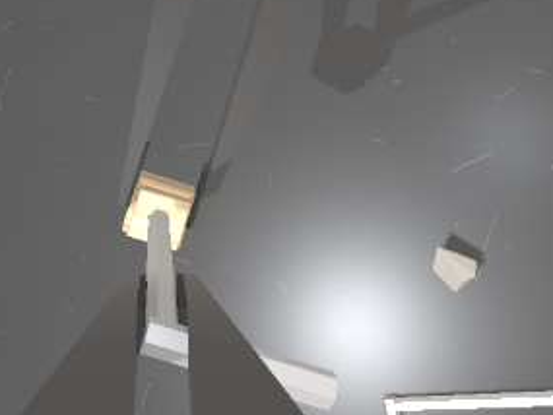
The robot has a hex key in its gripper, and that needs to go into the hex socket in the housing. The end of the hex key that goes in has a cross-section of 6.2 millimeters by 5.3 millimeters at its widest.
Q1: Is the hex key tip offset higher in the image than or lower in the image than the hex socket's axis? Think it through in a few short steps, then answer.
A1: Tip at (158, 221), hex socket at (158, 220)
Gap along the axis ≈ 9.5 mm
Pushed straight in, it lands at (158, 213)
Its miss has a component of 7.0 px toward the top of the picture
Scale that way ≈ 3.44 px/mm
Offset = 7.0 / 3.44 = 2.0 mm
=> Higher

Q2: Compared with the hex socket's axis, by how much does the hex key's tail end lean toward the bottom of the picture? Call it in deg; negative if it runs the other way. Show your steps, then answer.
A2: Tip at (158, 221)
50 mm back along its center line: (160, 277)
If it were straight, that would be at (159, 277)
The difference has a component of 0.7 px toward the top of the picture
At about 4.75 px/mm, that's 0.7 / 4.75 = 0.1 mm
Its tail end leans asin(0.1 / 50) = 0° that way
=> 0

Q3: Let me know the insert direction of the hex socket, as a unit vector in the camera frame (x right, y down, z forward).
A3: [0.00, -0.01, 1.00]

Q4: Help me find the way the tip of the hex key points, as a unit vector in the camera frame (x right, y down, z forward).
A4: [-0.01, -0.01, 1.00]

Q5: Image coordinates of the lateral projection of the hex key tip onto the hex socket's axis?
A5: (159, 228)

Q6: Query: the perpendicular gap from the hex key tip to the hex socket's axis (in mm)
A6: 2.0
